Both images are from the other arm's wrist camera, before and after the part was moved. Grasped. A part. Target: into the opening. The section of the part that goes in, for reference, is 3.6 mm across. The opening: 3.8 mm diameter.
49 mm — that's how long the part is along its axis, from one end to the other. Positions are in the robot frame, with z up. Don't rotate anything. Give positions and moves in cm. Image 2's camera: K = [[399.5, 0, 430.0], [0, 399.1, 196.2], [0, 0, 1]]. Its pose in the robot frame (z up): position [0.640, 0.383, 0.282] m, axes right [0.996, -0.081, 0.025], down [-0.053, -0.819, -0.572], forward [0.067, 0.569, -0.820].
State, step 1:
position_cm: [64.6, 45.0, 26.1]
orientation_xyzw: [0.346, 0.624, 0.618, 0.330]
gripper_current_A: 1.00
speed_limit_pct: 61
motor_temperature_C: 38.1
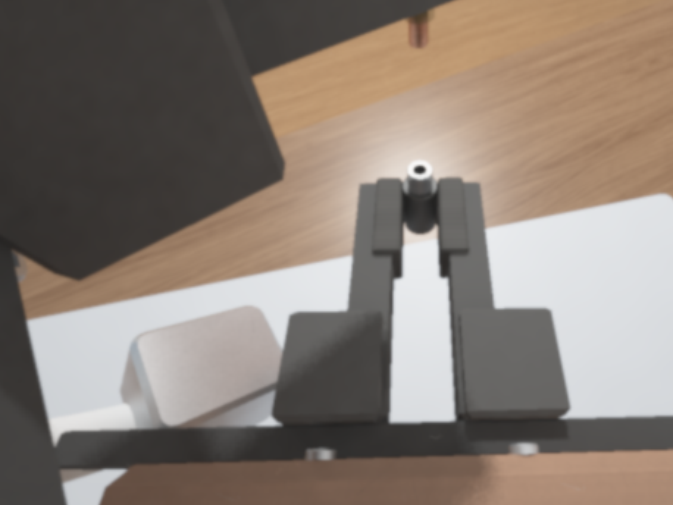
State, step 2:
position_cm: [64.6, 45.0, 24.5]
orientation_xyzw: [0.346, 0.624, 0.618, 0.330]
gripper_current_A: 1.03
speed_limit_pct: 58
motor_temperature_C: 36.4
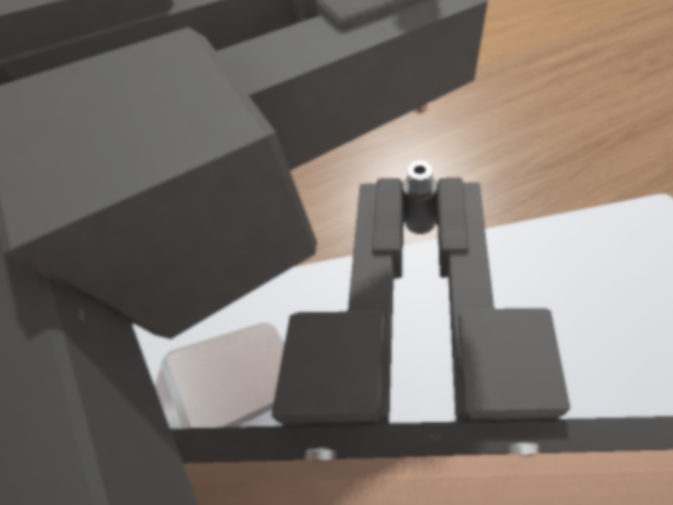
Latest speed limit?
58%

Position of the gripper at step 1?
[64.6, 45.0, 26.1]

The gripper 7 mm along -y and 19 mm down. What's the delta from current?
[0.0, -0.7, -1.9]

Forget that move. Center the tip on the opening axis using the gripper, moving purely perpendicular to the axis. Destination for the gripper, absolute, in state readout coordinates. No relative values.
[64.6, 45.0, 24.5]
